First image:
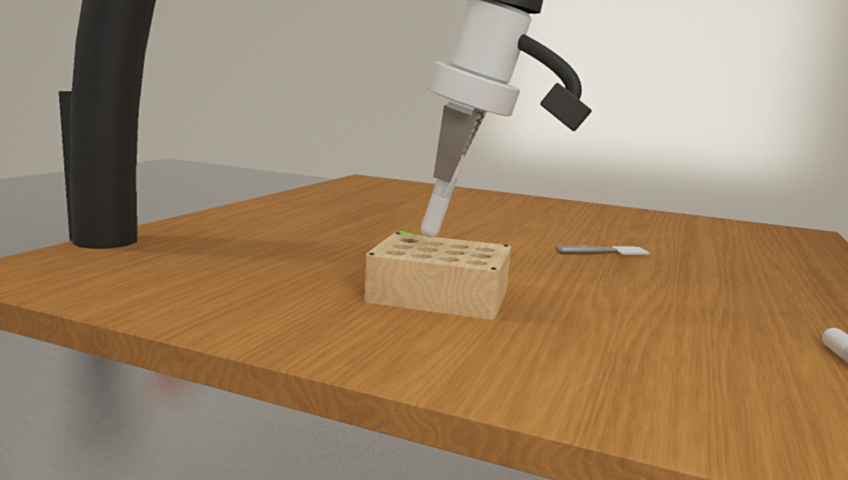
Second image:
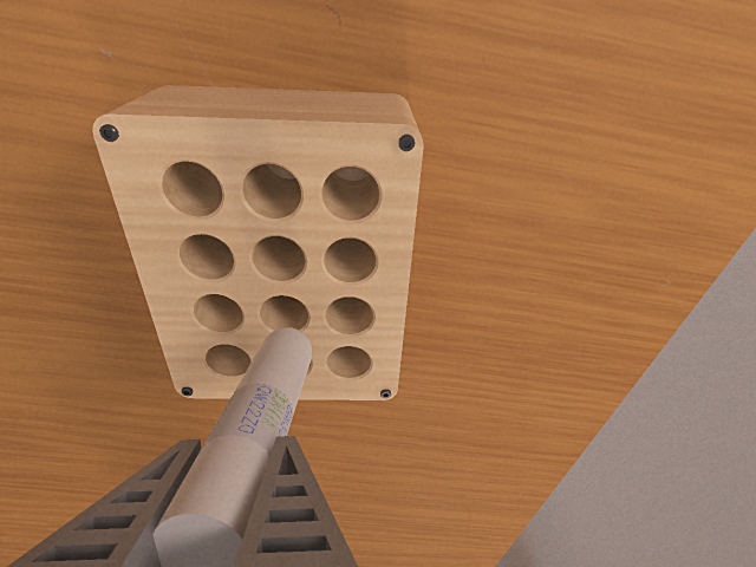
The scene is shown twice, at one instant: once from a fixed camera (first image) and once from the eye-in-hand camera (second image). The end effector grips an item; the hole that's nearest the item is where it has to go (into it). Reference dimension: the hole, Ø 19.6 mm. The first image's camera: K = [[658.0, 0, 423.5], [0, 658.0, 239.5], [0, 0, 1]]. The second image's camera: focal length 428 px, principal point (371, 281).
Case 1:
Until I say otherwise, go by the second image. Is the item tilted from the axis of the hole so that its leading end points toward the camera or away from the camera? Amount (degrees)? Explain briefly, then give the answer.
Leading end at (291, 341)
50 mm back along its center line: (253, 427)
If it were straight, that would be at (267, 461)
The difference has a component of 25.7 px toward the camera
At about 2.18 px/mm, that's 25.7 / 2.18 = 11.8 mm
Its back end leans asin(11.8 / 50) = 14° that way, so its leading end points away from the camera
Answer: Away, 14 deg
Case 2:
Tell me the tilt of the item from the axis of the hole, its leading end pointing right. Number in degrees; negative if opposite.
7
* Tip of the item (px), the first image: (427, 236)
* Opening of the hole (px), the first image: (428, 249)
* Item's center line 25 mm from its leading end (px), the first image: (435, 212)
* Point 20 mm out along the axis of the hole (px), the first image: (429, 229)
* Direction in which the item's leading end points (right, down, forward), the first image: [-0.32, 0.92, 0.23]
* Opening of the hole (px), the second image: (283, 316)
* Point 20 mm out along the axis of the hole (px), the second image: (275, 350)
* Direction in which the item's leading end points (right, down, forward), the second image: [0.03, -0.33, 0.94]
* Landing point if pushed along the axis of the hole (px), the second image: (296, 318)
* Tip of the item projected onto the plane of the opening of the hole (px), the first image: (426, 250)
